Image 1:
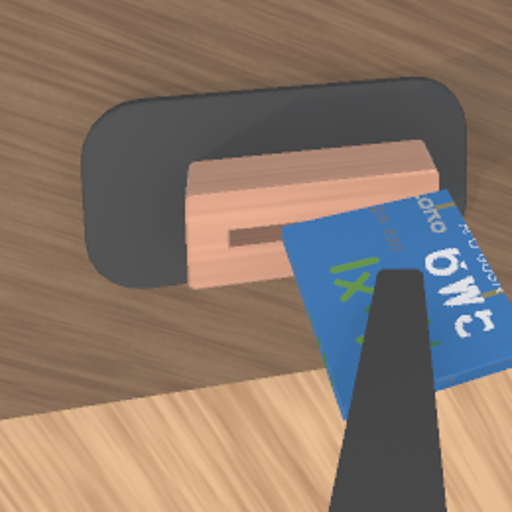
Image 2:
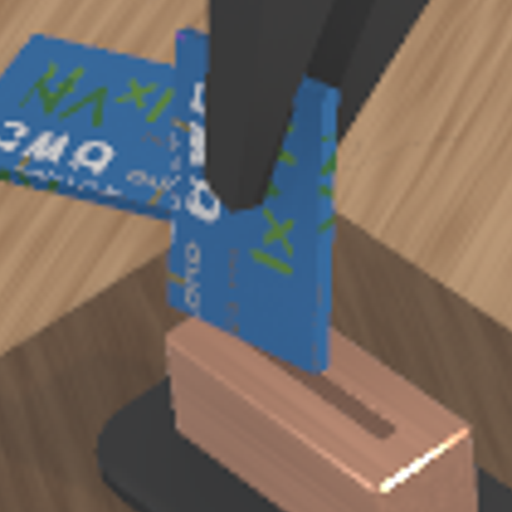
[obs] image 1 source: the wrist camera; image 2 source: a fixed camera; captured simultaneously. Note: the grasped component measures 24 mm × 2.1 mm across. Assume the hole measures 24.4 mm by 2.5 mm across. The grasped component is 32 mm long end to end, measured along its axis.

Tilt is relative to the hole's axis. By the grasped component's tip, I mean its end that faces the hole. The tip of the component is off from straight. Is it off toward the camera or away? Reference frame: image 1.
toward
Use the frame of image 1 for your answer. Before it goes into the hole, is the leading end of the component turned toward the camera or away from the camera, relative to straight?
toward
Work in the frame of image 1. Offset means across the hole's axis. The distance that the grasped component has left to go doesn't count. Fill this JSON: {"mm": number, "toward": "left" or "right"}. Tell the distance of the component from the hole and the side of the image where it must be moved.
{"mm": 7.1, "toward": "left"}
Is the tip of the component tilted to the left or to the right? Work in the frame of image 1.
The tip is tilted to the left.
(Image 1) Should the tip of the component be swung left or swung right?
It should be swung right.
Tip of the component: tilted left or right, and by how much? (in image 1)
Left by 6°
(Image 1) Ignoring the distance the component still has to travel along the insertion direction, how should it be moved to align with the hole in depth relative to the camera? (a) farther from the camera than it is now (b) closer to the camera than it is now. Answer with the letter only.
a
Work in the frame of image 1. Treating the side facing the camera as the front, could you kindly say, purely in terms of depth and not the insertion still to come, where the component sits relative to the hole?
In front of it
